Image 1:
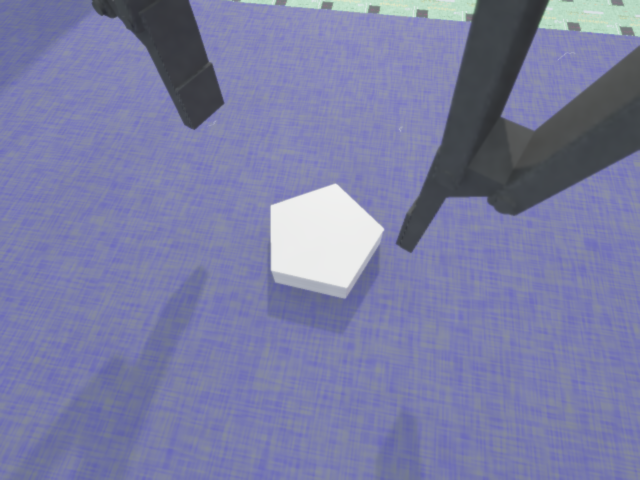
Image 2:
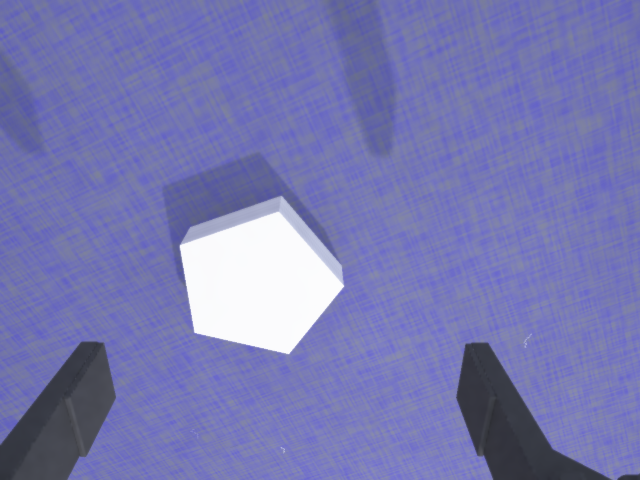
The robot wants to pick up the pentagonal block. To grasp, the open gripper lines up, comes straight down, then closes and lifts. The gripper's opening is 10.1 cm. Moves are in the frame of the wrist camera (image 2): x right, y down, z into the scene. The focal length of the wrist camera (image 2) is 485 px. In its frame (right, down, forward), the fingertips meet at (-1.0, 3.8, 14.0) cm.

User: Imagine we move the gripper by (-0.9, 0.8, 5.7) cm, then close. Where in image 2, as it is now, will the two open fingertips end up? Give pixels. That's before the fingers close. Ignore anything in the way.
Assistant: (148, 353) and (396, 353)

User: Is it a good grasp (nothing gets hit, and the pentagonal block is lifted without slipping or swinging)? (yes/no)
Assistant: no

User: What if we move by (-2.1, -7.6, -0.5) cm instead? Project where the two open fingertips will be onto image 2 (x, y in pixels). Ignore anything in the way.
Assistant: (24, 99) and (389, 103)
